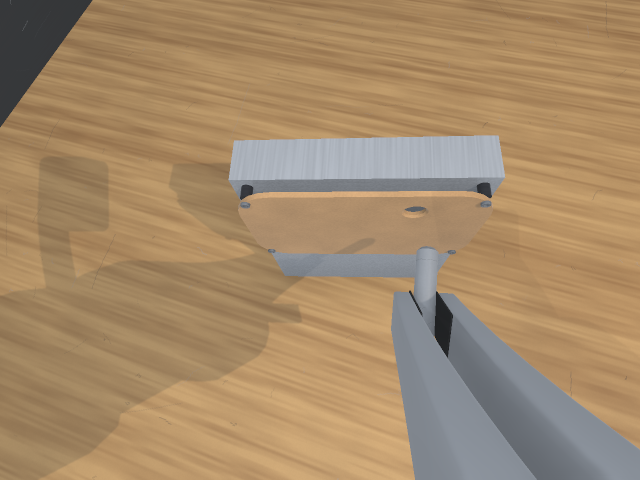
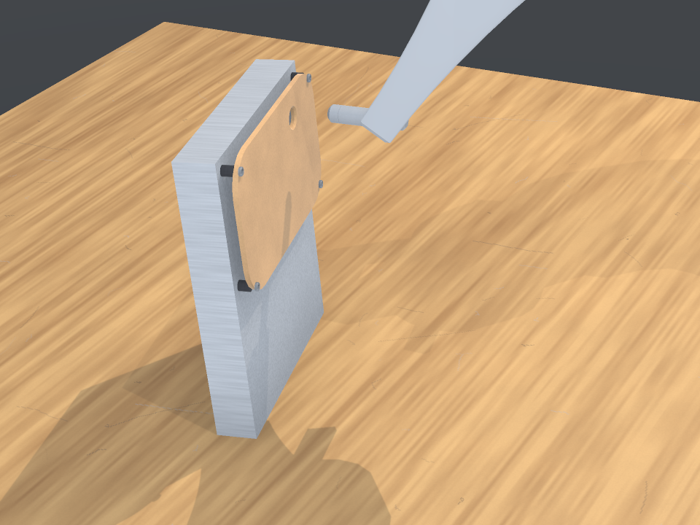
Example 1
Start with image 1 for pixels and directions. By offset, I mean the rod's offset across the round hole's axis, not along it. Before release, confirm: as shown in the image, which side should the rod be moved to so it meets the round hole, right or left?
Left

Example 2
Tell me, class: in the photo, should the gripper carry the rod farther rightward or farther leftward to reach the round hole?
It should carry it farther leftward.

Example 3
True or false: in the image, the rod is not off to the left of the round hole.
True

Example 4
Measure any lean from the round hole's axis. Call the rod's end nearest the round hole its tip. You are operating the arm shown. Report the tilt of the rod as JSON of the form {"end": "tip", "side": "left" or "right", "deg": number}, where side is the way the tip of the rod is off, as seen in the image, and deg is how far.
{"end": "tip", "side": "right", "deg": 6.8}
